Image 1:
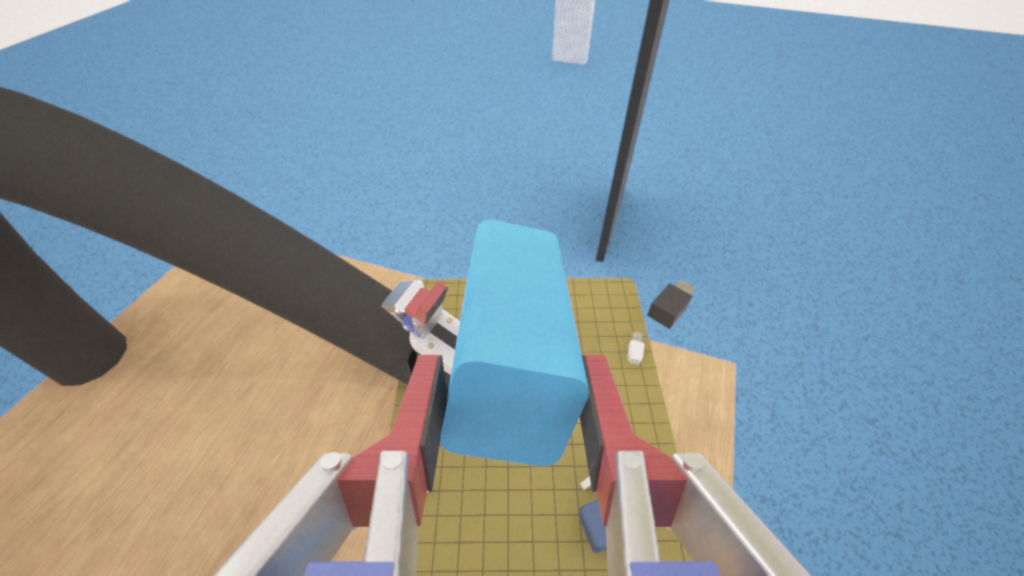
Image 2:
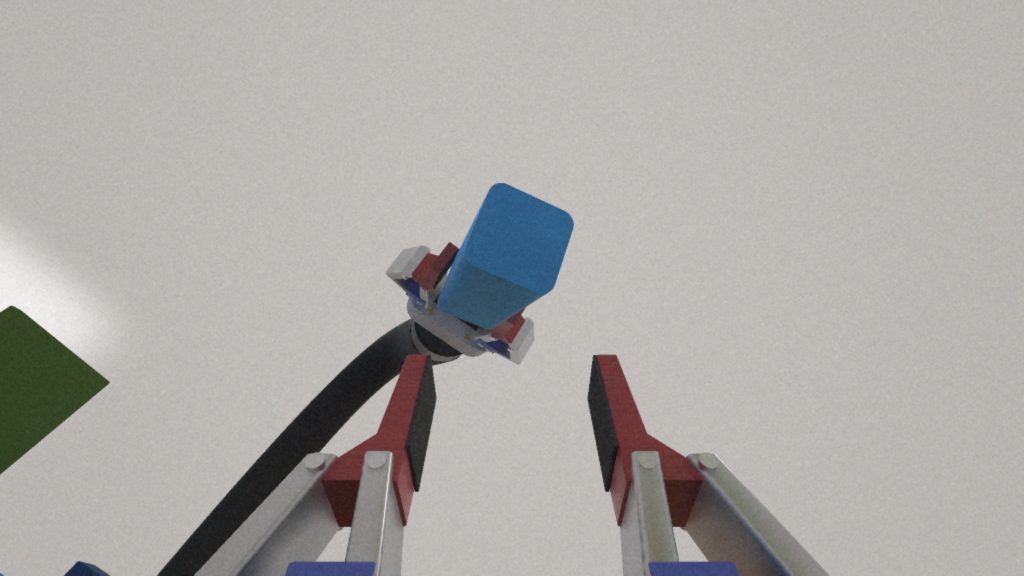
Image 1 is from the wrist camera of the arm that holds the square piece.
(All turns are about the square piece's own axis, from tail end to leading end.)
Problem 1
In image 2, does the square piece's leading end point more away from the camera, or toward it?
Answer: Toward

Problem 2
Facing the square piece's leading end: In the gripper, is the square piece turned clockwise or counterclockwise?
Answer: Counterclockwise
